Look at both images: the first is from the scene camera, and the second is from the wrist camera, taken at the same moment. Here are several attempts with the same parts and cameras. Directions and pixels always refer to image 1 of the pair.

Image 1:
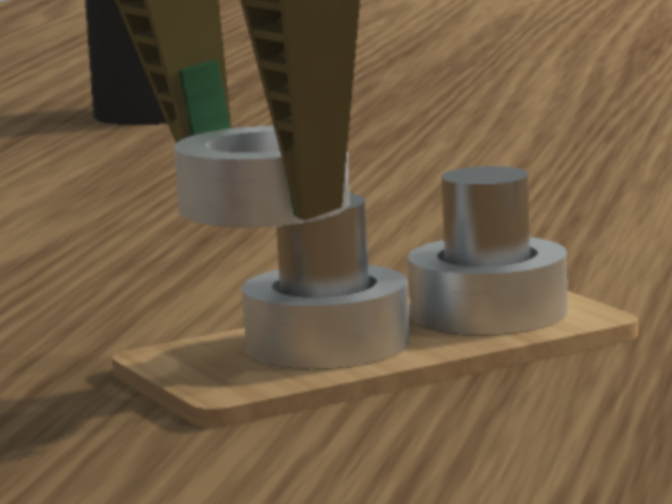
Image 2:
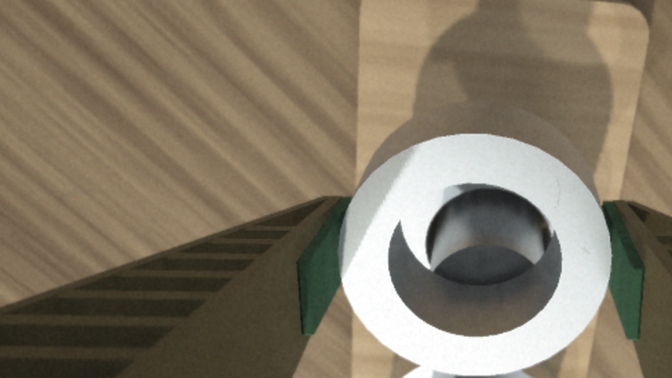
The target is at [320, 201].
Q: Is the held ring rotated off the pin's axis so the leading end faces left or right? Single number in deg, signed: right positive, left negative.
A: 0

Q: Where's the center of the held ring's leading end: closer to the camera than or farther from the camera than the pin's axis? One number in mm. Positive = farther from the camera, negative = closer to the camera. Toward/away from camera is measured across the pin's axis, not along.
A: -11

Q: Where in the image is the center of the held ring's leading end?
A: [264, 207]

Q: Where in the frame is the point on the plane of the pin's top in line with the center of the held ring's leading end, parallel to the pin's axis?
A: [264, 213]

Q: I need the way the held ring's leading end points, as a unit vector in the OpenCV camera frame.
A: [0.04, 0.95, 0.31]

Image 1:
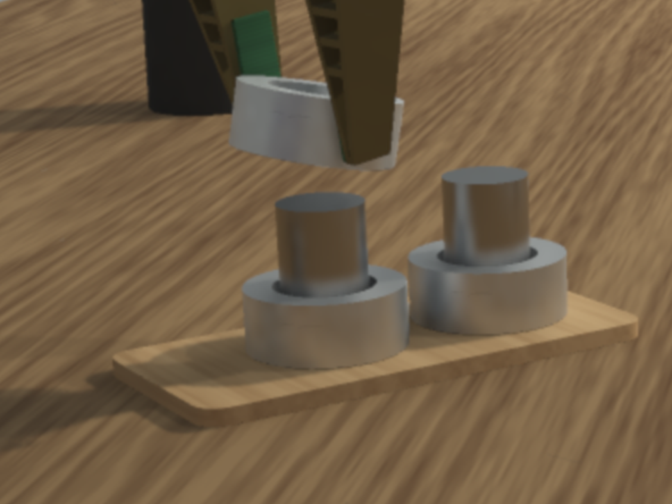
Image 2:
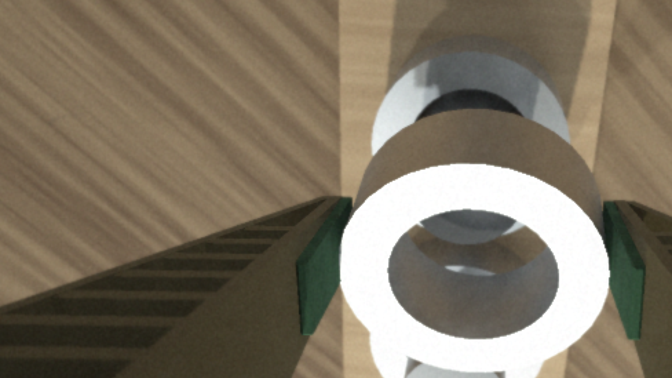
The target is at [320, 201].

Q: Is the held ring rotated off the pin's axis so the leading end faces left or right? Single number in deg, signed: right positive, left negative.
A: -11

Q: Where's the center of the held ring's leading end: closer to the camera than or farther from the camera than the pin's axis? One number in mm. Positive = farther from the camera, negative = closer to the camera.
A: 3

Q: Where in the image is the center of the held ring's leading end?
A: [311, 155]

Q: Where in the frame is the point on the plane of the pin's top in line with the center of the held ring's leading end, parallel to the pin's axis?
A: [314, 200]

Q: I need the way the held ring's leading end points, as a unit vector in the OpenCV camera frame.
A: [-0.14, 0.96, 0.23]

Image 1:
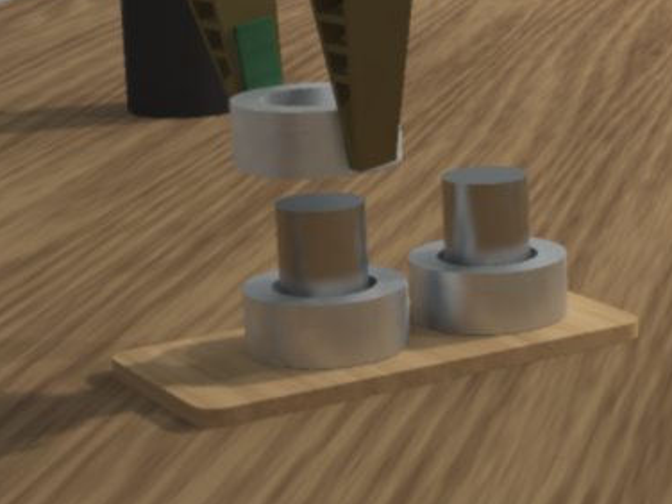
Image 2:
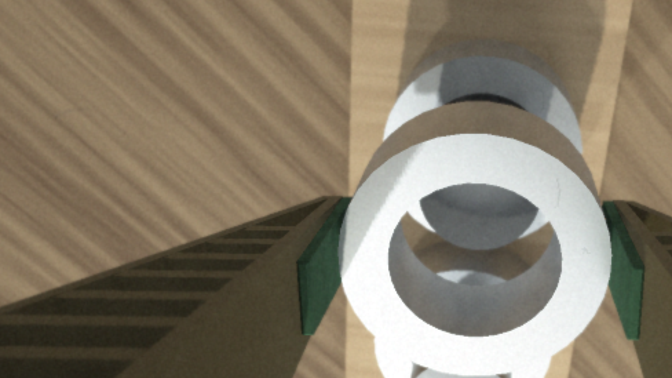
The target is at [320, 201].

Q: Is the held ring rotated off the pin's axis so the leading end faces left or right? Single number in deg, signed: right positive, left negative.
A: 0

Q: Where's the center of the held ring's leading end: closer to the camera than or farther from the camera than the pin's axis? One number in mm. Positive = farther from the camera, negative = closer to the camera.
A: 0

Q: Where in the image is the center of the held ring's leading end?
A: [317, 162]

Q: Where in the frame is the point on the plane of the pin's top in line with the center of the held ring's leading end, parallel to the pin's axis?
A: [320, 201]

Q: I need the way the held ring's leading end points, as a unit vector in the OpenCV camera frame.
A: [0.04, 0.95, 0.31]

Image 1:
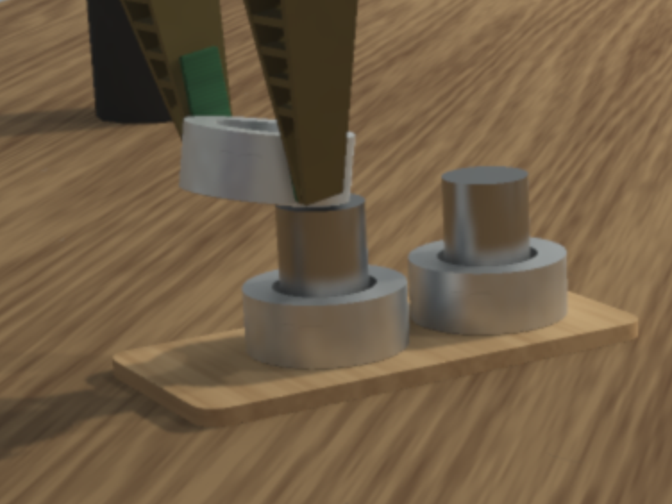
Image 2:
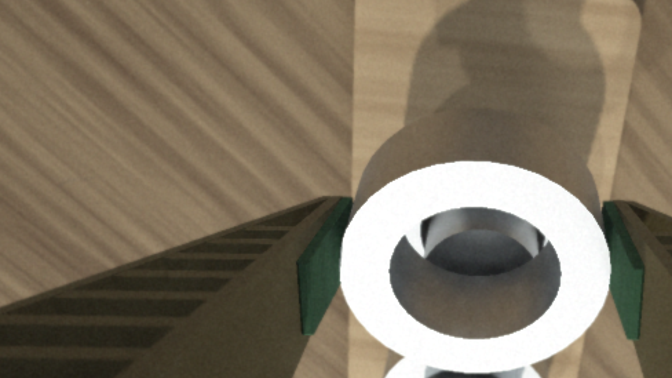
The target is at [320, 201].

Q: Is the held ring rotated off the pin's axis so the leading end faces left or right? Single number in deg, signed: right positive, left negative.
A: -8

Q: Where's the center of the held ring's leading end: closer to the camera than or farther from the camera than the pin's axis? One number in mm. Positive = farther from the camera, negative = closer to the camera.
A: -9

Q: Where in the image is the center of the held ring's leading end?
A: [264, 193]

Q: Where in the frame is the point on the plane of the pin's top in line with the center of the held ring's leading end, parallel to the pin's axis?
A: [265, 212]

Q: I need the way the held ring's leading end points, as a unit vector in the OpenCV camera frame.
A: [-0.10, 0.97, 0.21]

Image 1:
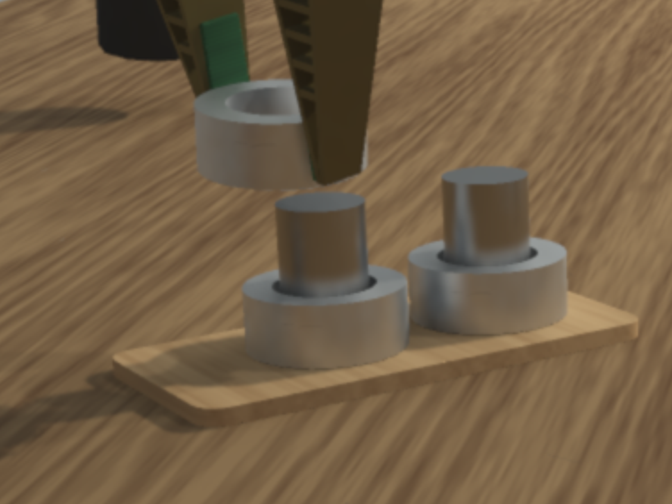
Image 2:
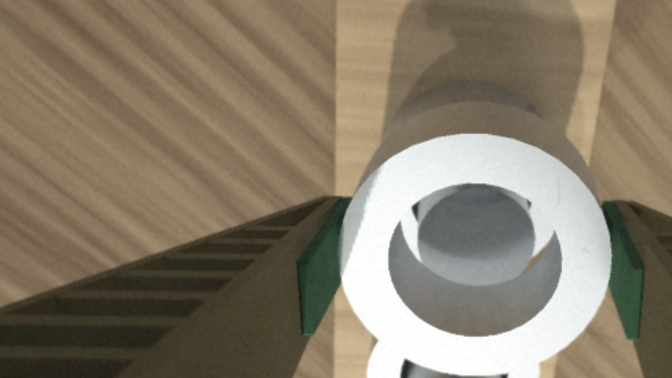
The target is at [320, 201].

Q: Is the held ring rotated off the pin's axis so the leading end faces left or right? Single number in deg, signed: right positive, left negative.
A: -1

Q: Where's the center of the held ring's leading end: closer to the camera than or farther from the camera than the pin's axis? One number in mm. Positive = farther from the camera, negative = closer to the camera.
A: -6

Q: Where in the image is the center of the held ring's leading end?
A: [282, 165]

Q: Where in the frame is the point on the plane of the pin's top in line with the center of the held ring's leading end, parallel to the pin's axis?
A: [285, 208]

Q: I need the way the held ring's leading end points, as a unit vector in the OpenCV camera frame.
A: [0.01, 0.92, 0.39]
